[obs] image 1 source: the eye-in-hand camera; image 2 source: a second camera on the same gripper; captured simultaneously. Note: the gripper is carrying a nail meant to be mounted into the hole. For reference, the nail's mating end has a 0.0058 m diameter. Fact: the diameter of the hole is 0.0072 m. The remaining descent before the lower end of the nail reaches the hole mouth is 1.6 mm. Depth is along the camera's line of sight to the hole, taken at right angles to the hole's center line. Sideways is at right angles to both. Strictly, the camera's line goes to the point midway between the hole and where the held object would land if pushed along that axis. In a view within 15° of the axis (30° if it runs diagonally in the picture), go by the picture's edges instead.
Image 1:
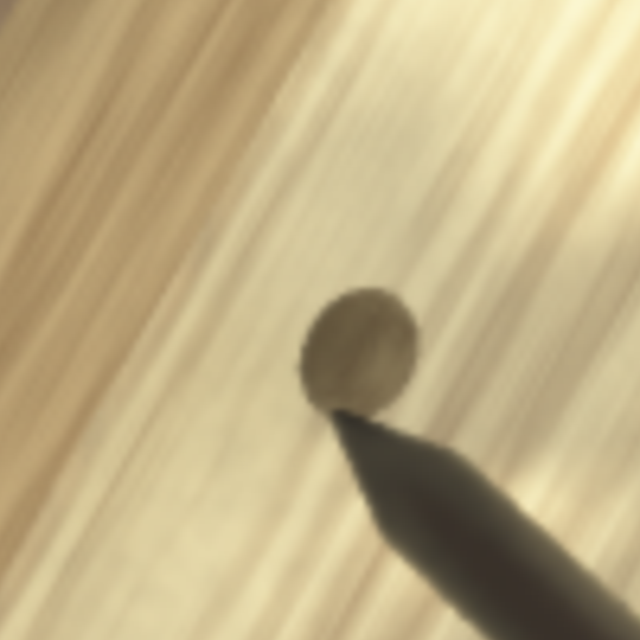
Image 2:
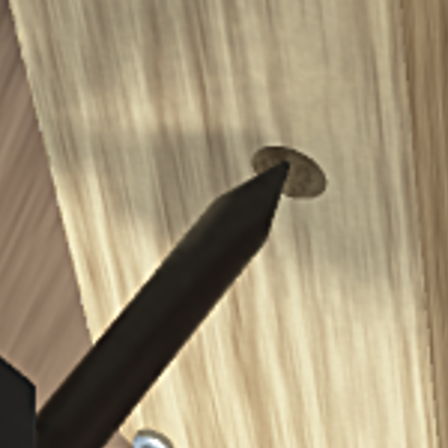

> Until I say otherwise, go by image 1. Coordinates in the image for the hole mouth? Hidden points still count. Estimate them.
(359, 354)
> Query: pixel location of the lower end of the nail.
(336, 415)
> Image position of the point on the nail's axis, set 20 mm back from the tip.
(550, 618)
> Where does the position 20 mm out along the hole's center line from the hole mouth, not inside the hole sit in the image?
(570, 468)
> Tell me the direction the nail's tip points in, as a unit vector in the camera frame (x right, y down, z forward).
[-0.60, -0.36, 0.72]
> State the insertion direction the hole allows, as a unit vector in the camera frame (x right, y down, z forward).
[-0.60, -0.14, 0.79]
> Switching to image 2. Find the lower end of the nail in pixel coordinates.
(286, 164)
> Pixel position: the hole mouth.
(289, 172)
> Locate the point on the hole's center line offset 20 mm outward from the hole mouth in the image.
(213, 346)
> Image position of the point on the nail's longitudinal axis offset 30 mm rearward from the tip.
(110, 380)
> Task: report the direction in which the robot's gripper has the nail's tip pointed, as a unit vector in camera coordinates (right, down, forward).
[0.55, -0.48, 0.68]
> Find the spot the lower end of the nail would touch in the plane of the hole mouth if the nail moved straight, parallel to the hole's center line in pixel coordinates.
(291, 150)
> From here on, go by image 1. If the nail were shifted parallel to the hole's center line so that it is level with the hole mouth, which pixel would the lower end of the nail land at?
(320, 406)
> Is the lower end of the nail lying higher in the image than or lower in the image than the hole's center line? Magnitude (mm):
lower, 3.3 mm
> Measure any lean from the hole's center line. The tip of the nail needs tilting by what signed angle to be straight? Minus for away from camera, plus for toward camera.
-9°
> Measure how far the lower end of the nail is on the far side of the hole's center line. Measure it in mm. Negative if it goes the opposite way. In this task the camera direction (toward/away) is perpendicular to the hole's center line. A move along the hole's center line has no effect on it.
-0.6
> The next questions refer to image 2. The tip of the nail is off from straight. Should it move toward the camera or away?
toward
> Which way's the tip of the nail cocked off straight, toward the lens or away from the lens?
Away
